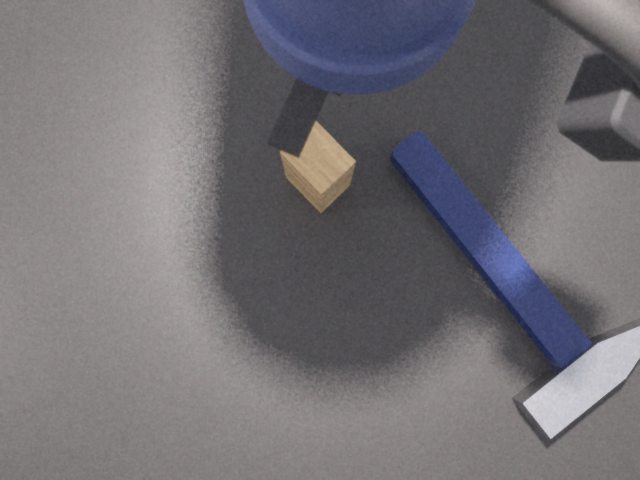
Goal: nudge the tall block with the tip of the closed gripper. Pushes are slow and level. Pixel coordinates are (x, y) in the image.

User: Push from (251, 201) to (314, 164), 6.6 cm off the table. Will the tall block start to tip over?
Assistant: Yes.
